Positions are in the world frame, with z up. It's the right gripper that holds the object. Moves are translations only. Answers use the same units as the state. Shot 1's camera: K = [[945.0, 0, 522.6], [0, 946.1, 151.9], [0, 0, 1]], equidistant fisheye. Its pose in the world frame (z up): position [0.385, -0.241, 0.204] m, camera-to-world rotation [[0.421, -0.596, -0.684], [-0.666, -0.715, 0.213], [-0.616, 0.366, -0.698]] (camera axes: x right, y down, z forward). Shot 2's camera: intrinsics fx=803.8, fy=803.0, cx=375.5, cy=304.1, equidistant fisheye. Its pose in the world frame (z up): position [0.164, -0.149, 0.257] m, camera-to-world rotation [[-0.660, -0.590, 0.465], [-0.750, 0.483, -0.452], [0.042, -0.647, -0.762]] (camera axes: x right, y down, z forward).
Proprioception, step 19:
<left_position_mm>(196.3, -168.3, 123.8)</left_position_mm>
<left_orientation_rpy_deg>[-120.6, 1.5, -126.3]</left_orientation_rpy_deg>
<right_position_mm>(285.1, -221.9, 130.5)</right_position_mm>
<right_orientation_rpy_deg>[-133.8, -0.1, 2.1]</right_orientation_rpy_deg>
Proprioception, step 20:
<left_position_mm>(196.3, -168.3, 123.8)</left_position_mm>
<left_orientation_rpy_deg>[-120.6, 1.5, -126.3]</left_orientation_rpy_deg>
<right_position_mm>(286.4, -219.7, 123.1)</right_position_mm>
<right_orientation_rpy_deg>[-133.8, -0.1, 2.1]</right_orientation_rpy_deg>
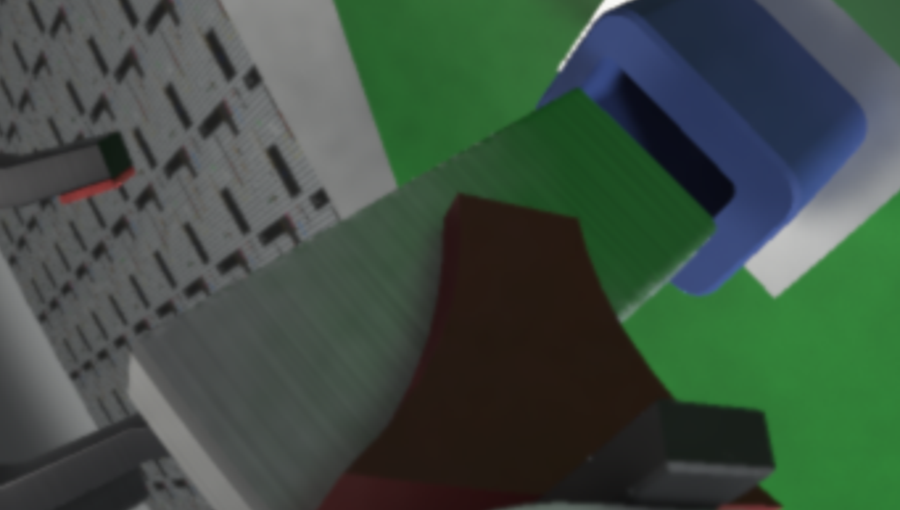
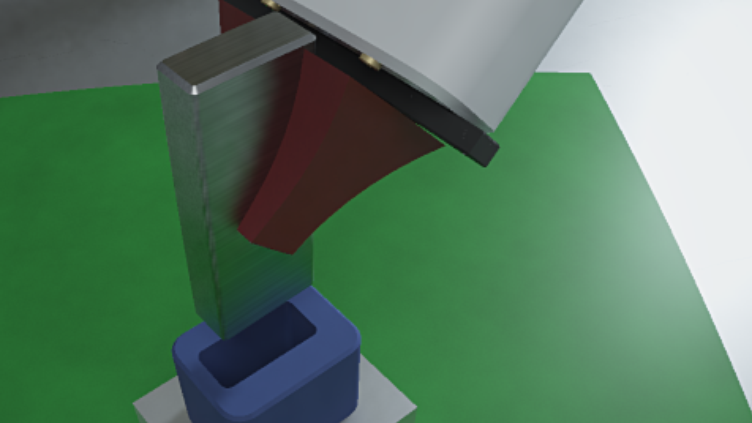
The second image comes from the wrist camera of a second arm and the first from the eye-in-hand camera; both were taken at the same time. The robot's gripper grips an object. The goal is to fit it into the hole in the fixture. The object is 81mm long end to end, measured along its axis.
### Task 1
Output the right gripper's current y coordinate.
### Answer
-219.7
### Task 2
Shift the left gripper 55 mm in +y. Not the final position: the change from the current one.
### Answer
(0.0, 55.0, 0.0)
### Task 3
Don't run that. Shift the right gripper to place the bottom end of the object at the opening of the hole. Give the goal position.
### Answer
(282.5, -216.6, 109.5)
